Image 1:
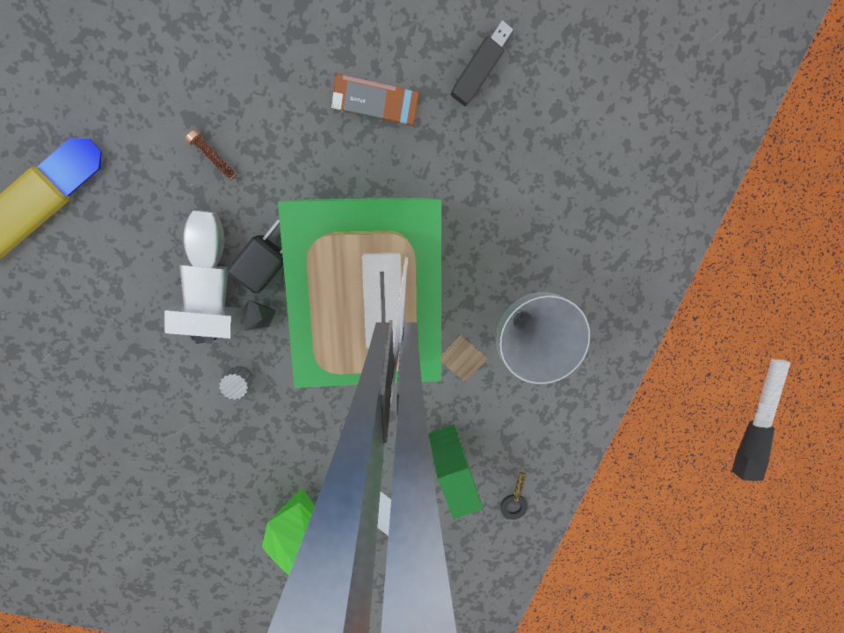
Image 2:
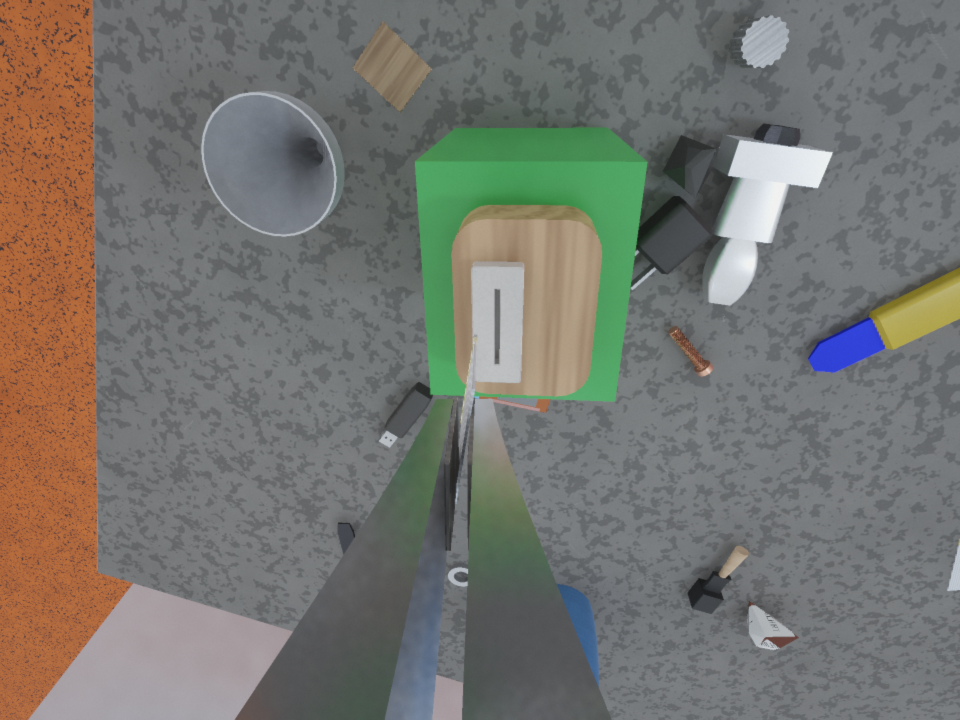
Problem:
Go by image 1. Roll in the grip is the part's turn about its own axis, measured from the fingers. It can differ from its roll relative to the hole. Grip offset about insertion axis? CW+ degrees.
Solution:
+9.0°

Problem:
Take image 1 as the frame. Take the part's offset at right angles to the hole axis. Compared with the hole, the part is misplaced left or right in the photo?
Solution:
Right

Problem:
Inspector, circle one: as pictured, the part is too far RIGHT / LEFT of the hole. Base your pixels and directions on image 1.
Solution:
Right

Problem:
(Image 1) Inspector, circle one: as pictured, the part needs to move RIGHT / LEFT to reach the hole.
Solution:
Left

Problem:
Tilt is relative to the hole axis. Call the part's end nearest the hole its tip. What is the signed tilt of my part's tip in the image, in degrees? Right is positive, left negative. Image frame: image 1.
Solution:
4.9°

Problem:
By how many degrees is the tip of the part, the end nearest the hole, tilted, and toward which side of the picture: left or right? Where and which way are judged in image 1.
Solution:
4.9° to the right

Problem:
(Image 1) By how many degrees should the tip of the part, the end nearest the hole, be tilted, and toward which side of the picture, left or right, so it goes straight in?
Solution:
4.9° to the left

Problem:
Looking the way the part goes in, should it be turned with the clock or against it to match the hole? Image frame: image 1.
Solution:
Against it

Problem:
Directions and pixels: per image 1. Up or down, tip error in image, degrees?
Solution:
Up 15.3°

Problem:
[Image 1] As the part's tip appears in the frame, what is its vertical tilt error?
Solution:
Tip tilted up

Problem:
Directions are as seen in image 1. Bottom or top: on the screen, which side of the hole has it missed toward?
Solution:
top

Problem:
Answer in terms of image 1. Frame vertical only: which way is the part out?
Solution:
Toward the top

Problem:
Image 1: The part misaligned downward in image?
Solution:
No
